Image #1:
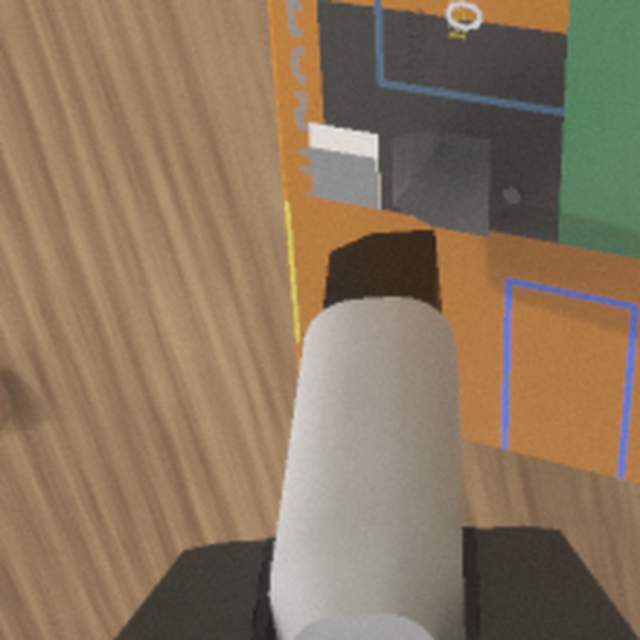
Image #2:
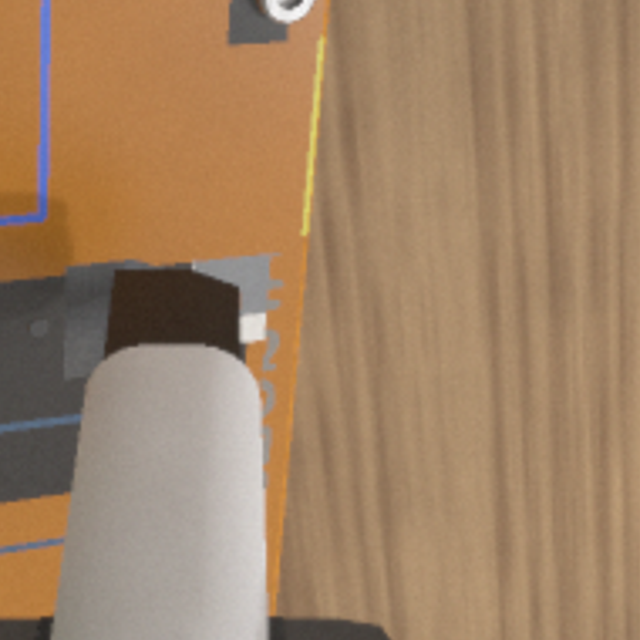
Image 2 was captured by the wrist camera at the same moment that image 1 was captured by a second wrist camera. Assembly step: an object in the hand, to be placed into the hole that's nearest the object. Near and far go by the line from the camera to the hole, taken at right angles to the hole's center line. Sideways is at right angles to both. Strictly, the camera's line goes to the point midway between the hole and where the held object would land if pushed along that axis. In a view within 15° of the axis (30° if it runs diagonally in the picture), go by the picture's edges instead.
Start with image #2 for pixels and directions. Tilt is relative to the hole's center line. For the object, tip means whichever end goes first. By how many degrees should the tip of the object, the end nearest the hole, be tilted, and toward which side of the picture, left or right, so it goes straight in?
19.6° to the left

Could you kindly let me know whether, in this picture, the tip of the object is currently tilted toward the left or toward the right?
The tip is tilted toward the right.

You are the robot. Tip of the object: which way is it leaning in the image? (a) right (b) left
a

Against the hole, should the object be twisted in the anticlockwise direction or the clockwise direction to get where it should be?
clockwise

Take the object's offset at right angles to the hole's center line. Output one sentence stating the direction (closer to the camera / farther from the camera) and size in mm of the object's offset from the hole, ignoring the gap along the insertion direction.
The object is 4 mm closer to the camera.

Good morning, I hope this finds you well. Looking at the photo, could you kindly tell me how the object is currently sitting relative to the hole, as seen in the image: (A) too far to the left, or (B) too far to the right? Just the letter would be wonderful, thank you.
B
